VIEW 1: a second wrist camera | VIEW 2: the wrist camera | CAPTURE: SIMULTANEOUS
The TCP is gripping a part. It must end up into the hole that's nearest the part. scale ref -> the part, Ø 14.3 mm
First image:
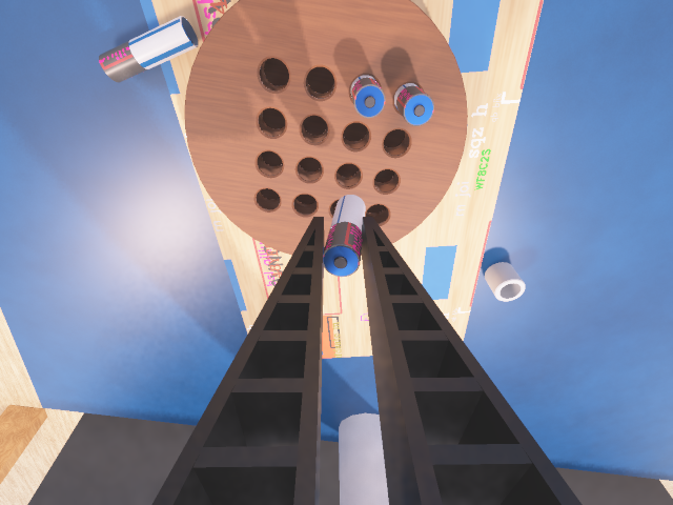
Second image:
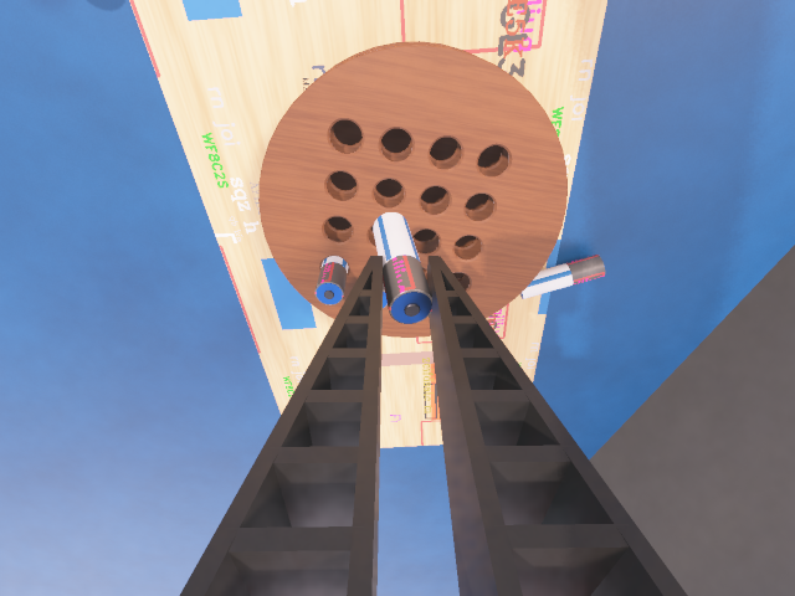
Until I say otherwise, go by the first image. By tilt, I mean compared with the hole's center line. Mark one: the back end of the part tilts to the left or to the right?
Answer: left
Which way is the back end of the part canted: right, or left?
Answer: It's canted left.
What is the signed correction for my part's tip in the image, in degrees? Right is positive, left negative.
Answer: -7°
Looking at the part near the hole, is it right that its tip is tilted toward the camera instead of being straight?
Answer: No
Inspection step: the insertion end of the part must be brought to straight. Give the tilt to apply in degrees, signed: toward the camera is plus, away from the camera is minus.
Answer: 6°
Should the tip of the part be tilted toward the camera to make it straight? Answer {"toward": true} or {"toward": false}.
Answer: {"toward": true}
